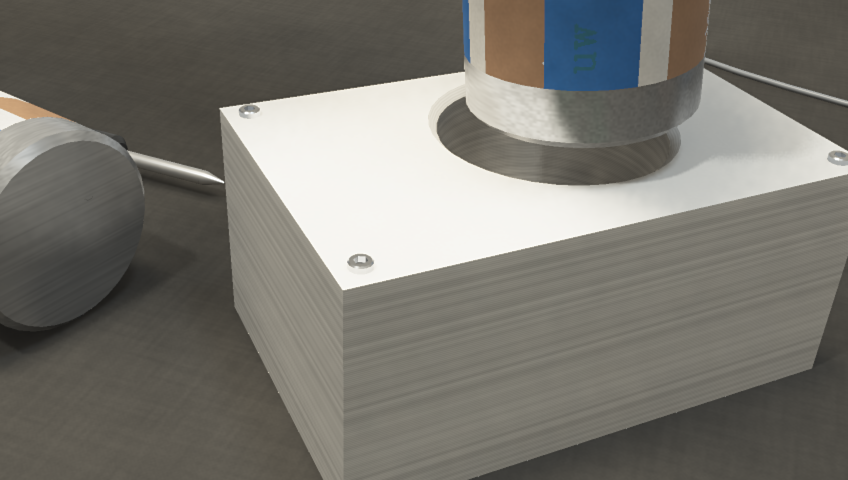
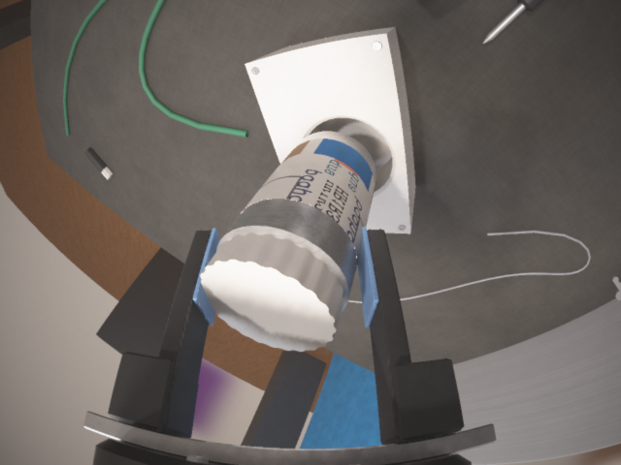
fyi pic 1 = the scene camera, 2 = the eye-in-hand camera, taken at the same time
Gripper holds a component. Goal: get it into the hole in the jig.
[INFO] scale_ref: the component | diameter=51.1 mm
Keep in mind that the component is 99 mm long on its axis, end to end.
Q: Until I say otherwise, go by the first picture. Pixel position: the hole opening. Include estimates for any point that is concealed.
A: (553, 124)
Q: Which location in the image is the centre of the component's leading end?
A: (580, 102)
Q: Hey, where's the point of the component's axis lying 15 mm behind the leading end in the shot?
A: (582, 37)
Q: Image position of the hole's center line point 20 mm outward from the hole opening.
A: (563, 41)
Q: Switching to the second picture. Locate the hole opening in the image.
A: (346, 161)
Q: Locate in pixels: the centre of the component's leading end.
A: (332, 171)
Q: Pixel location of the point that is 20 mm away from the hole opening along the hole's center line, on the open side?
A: (337, 179)
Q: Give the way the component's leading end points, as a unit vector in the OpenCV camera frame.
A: [0.29, -0.62, 0.73]
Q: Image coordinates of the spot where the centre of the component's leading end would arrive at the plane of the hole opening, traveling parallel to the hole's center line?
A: (336, 164)
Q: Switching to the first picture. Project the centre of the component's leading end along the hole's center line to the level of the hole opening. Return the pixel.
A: (576, 135)
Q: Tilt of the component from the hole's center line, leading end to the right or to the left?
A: right
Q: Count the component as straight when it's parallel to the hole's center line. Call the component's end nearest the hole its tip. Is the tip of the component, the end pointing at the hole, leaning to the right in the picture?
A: Yes
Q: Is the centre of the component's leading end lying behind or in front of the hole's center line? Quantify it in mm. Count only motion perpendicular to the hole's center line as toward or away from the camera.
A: 4.5 mm in front
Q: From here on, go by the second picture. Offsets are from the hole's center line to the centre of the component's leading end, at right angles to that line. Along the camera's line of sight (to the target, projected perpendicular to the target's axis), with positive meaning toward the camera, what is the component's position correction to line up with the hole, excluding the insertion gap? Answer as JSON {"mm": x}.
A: {"mm": 5.5}
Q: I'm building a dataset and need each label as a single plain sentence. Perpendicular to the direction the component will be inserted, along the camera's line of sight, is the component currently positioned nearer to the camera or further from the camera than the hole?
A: It is positioned further from the camera.
